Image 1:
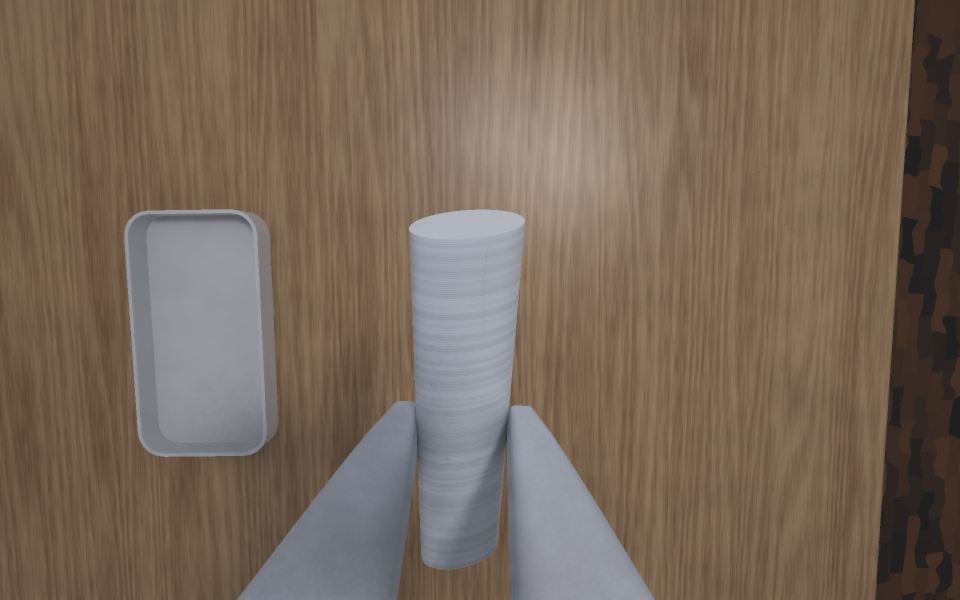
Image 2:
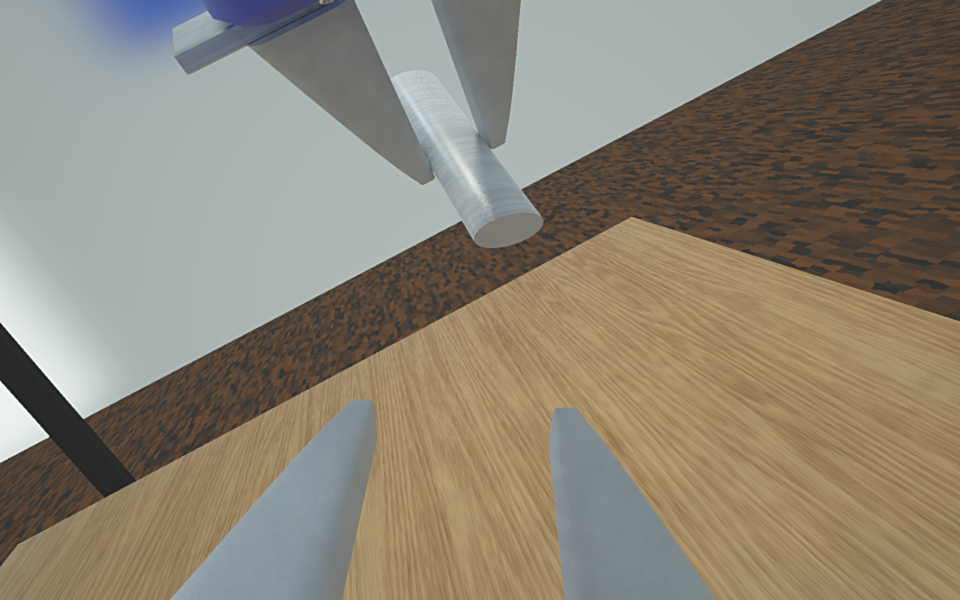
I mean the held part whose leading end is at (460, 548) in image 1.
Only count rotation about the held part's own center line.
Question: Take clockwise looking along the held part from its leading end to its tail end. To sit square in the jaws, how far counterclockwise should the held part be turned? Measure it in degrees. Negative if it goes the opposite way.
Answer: 18
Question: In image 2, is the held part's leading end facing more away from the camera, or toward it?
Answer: Toward
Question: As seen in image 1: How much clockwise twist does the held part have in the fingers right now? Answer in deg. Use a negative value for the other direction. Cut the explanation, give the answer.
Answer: -18
